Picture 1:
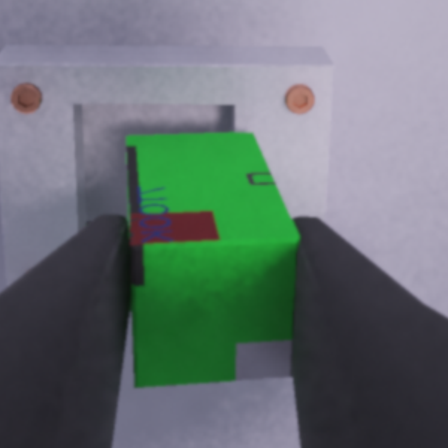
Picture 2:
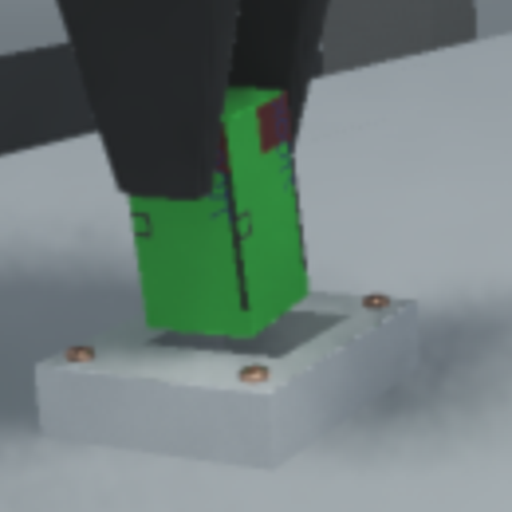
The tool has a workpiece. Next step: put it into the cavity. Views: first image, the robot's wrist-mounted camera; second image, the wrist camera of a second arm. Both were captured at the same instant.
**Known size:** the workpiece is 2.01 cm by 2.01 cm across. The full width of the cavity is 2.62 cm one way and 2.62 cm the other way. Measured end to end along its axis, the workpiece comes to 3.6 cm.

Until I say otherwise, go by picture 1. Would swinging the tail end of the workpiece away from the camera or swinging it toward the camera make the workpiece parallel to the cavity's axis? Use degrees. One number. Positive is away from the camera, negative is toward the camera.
-1
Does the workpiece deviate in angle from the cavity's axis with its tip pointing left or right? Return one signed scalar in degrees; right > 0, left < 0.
-5
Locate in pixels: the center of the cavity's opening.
(155,178)
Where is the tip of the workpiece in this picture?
(189,190)
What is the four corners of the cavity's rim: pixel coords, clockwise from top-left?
(72,103), (235,104), (232,249), (78,250)
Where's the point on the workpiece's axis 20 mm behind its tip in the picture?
(202,251)
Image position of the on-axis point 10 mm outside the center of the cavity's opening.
(152,204)
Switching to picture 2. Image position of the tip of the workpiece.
(229,313)
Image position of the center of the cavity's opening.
(249,329)
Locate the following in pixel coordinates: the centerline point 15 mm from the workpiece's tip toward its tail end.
(218,227)
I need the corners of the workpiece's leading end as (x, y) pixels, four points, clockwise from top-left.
(151,329), (209,290), (306,296), (252,337)
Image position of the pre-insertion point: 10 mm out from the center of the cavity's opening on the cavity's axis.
(245,272)
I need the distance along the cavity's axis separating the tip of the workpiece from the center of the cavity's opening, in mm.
4.4
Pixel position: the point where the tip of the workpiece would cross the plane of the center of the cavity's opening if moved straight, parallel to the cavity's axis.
(231,338)
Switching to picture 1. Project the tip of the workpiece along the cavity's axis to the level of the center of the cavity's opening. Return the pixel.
(189,179)
